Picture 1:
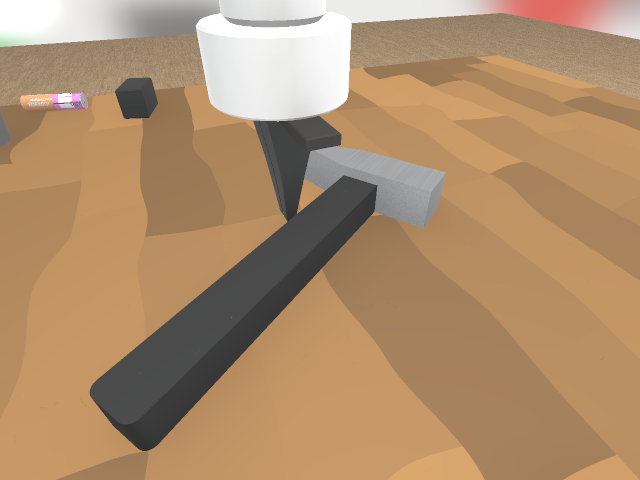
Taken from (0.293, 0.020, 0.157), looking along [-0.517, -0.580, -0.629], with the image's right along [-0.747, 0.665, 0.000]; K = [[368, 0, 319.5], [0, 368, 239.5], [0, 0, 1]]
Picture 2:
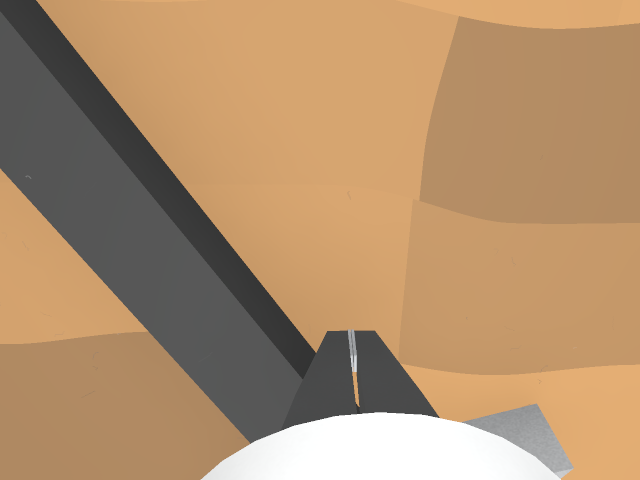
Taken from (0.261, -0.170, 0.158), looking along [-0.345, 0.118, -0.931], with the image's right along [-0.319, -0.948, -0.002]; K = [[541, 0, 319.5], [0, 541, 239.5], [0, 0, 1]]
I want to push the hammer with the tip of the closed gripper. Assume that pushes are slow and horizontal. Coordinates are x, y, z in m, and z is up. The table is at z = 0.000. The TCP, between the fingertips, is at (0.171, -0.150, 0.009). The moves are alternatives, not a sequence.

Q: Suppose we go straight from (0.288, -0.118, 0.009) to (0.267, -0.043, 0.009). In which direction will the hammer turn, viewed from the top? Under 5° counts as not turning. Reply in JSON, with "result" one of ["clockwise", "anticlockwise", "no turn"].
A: {"result": "anticlockwise"}

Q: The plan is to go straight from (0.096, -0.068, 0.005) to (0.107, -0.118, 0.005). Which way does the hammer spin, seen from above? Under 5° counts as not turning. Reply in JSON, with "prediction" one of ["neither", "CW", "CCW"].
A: {"prediction": "neither"}

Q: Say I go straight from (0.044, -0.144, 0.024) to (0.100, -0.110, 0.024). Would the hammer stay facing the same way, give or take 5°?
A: No.

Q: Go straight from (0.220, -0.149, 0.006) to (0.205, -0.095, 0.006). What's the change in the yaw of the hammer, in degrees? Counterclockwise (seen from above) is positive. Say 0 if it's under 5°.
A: 19

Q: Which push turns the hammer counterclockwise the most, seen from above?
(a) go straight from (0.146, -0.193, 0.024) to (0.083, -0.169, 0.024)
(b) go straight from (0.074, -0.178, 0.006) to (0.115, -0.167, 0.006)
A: (b)

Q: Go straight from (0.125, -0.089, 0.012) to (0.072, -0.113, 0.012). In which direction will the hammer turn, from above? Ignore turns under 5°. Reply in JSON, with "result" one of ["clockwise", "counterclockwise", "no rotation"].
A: {"result": "counterclockwise"}
